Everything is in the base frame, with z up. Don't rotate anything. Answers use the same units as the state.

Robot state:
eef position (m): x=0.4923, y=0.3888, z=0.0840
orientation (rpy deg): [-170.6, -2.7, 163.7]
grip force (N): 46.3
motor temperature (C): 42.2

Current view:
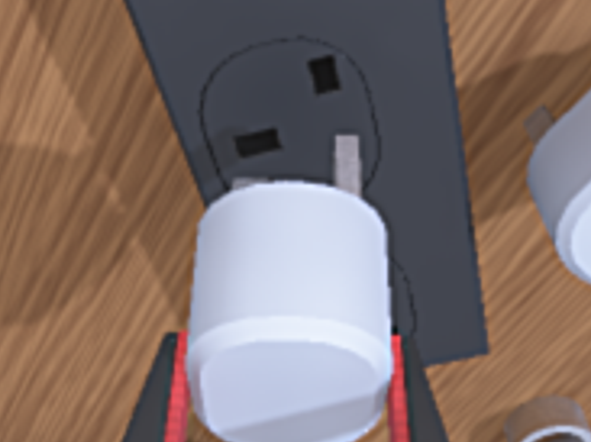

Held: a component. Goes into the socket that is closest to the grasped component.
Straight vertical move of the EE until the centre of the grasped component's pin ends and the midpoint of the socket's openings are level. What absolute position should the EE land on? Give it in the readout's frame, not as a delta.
x=0.4923, y=0.3888, z=0.0661

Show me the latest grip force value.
46.3 N
